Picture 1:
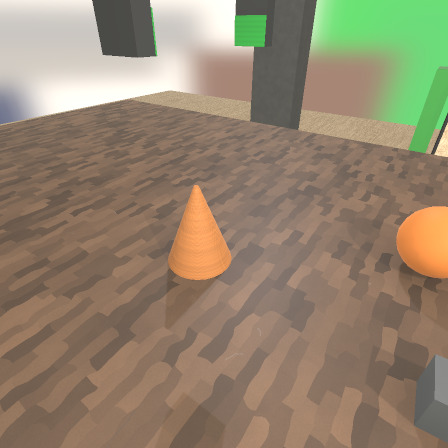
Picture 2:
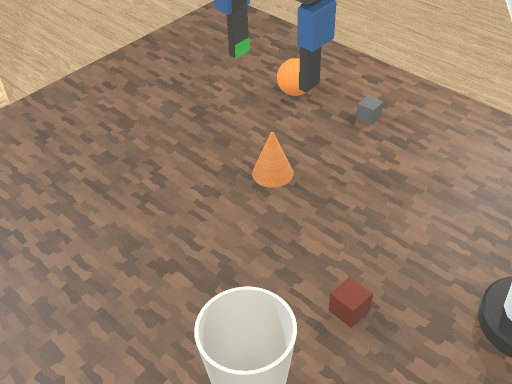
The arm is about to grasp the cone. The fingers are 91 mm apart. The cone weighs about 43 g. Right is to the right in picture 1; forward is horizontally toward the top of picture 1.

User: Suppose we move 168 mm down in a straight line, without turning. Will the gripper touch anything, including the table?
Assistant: Yes.
